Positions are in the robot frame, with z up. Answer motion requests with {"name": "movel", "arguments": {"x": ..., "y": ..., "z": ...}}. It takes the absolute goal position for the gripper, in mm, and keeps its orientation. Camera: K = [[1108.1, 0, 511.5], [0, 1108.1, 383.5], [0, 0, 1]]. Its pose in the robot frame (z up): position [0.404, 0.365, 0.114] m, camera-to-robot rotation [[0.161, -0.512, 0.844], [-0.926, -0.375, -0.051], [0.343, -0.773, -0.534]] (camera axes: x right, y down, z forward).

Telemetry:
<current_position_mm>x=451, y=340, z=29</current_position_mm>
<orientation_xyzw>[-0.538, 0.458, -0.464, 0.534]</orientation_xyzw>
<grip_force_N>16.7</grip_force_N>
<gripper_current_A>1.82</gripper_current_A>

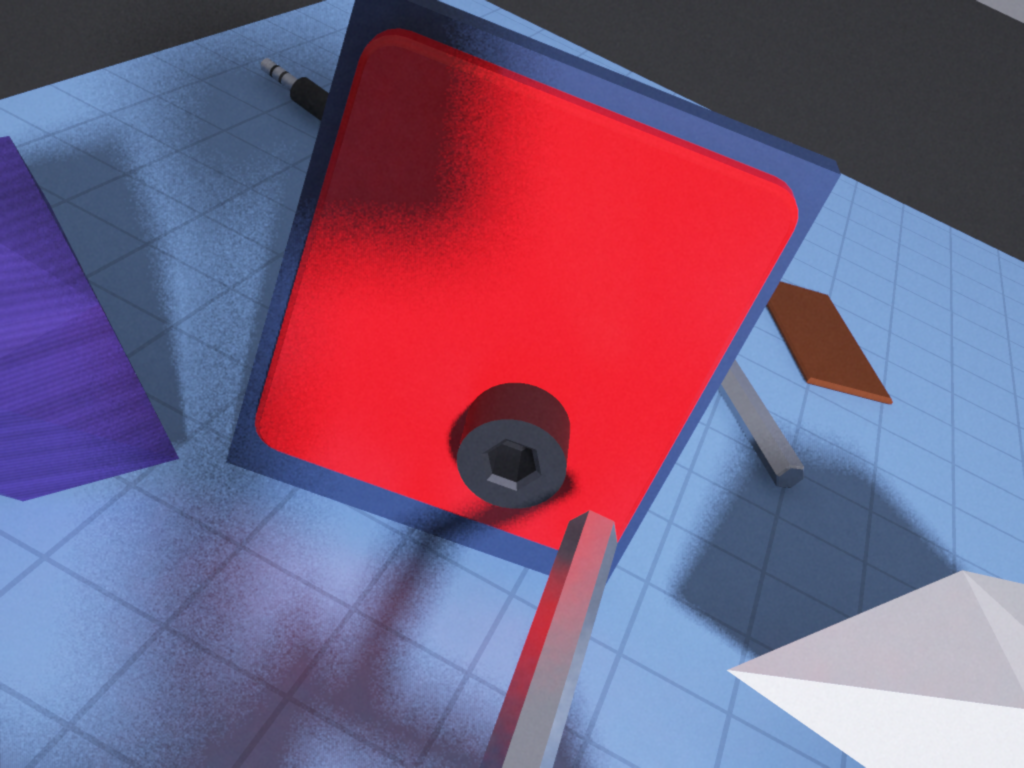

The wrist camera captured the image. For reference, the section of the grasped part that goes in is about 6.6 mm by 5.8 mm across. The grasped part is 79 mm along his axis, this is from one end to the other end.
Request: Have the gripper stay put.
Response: {"name": "movel", "arguments": {"x": 451, "y": 340, "z": 29}}

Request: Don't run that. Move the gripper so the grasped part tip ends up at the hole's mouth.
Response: {"name": "movel", "arguments": {"x": 460, "y": 352, "z": 27}}
